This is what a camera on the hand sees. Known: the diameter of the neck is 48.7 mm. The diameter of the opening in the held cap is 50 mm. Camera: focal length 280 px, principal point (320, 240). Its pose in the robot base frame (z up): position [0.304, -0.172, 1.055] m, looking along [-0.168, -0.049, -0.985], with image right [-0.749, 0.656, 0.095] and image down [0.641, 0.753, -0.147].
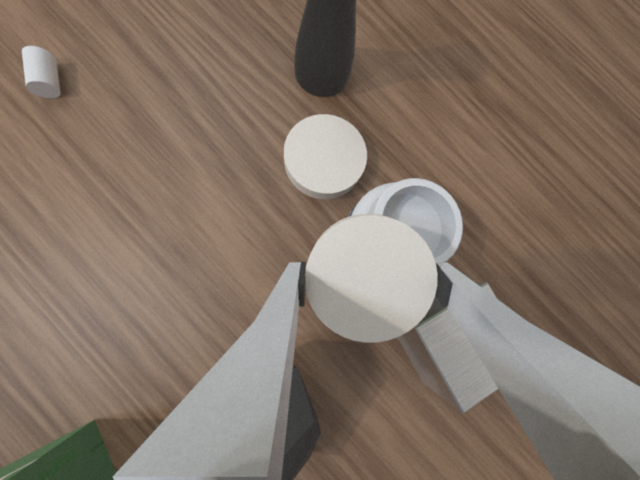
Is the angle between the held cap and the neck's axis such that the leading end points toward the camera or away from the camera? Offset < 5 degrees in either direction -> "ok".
away

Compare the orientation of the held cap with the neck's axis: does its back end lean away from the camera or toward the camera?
toward

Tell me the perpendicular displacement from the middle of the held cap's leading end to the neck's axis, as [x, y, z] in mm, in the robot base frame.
[-40.9, 0.7, 0.0]

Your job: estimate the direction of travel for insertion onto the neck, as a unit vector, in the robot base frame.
[0.00, 0.00, -1.00]

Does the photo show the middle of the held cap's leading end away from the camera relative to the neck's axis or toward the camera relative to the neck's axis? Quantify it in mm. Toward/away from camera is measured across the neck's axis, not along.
38 mm toward

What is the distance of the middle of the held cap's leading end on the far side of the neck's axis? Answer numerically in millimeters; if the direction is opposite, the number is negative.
-38

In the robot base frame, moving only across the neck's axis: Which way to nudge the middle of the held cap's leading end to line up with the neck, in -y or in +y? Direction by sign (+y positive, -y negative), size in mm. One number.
1

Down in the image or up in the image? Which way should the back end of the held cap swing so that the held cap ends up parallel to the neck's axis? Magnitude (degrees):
13 degrees up

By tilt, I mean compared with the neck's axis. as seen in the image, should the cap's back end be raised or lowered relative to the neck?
it should be raised.

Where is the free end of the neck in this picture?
(419, 222)

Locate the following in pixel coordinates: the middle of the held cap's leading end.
(366, 272)

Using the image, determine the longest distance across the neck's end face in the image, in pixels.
90

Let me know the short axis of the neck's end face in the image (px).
83

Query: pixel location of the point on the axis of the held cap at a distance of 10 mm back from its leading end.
(369, 278)

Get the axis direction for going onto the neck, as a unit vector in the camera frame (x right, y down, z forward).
[-0.09, 0.15, 0.98]

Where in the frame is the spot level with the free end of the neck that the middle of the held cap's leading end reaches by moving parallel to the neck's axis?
(361, 273)

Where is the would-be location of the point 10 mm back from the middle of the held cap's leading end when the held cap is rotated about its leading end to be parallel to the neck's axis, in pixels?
(372, 271)

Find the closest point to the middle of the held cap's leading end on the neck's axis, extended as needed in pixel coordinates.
(428, 218)

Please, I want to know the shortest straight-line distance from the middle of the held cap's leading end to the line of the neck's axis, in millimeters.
41
